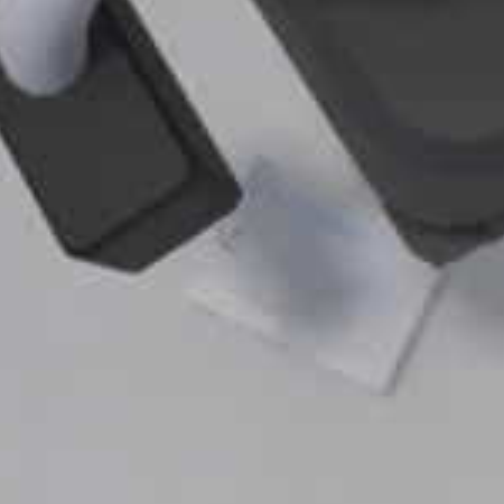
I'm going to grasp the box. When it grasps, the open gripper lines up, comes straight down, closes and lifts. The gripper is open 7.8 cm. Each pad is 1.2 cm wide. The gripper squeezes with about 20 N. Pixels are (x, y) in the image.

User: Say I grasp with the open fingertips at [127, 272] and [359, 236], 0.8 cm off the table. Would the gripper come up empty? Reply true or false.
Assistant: true
